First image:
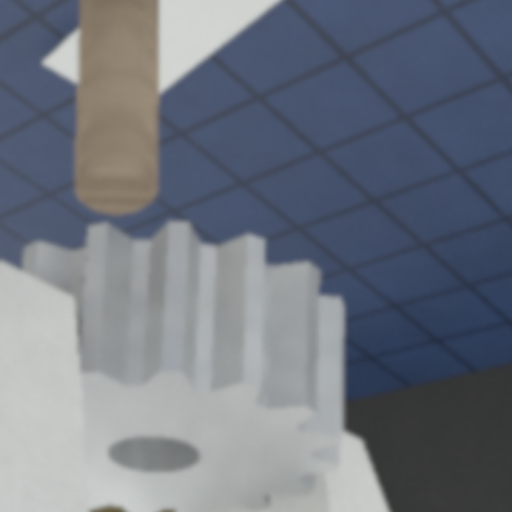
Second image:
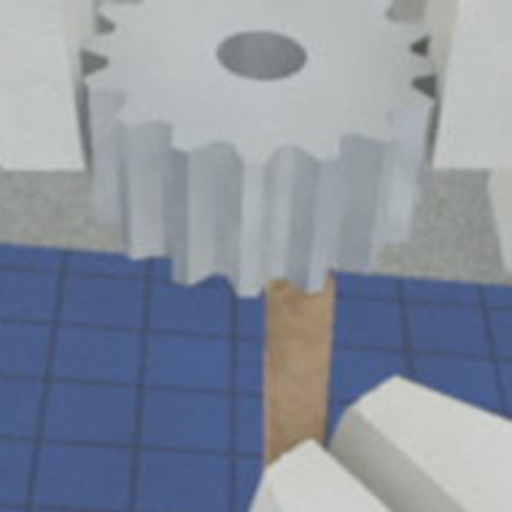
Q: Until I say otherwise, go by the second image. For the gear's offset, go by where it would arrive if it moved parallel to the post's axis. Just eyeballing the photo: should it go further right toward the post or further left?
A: It should go further right.
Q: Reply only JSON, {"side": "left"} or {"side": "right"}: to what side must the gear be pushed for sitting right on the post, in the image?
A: {"side": "right"}
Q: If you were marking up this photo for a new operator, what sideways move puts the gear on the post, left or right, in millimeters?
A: Right, 4.2 mm
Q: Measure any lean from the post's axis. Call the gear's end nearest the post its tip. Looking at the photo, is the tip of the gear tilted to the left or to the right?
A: To the left.
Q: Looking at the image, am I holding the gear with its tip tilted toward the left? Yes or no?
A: Yes
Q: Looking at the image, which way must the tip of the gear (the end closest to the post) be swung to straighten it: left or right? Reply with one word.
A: right
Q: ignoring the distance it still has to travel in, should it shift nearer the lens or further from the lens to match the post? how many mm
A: further from the lens, 1.0 mm
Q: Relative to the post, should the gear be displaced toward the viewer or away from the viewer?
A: Away from the viewer
